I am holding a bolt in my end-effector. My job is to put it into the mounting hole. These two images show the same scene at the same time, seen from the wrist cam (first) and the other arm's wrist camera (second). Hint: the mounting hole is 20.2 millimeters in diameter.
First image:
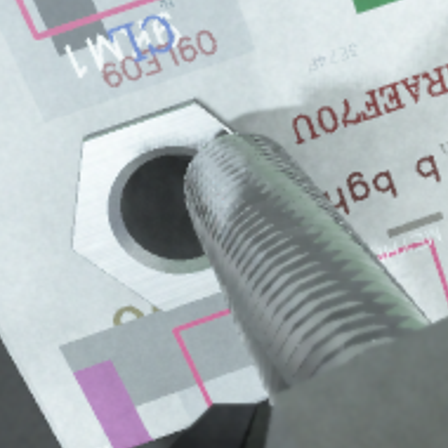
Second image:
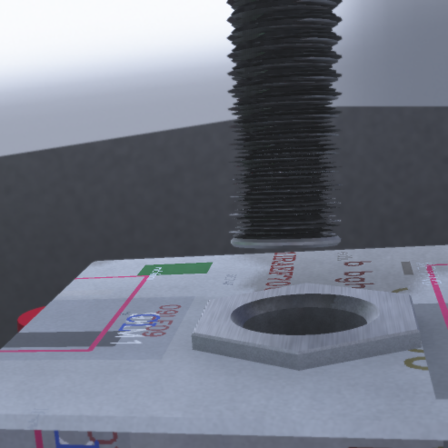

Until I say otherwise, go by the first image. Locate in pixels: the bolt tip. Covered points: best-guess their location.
(241, 186)
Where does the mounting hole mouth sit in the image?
(178, 211)
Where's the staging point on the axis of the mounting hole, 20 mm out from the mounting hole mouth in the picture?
(172, 252)
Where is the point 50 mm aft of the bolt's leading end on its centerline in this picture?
(309, 296)
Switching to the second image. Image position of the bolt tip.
(284, 245)
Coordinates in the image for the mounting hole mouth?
(303, 313)
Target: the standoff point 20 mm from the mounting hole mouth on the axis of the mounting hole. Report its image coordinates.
(296, 197)
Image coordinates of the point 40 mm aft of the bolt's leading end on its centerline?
(283, 22)
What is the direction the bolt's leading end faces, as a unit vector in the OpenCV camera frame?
[0.03, 1.00, 0.08]
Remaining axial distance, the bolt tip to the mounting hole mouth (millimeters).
9.0 mm
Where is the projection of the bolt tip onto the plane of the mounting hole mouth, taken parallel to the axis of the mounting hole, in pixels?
(287, 292)
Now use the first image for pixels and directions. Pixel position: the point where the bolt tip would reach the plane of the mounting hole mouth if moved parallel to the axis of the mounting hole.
(240, 171)
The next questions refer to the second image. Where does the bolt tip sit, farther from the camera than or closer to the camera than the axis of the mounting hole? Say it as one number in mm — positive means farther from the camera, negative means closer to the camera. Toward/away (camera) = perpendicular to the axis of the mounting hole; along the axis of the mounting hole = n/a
13.2
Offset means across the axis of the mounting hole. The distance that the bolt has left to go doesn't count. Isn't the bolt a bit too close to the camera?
No
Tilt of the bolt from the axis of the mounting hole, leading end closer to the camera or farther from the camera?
Closer
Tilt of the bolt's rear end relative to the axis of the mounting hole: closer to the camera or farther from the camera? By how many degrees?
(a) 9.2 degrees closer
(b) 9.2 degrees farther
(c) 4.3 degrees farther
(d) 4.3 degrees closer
b
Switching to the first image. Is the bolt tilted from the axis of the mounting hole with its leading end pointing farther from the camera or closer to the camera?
Farther
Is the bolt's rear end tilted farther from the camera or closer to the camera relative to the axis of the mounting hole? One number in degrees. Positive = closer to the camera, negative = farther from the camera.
2.0
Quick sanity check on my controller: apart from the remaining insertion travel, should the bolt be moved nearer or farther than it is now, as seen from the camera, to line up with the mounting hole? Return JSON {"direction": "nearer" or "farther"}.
{"direction": "farther"}
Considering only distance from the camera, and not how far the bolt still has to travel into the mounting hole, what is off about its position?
It is too close to the camera
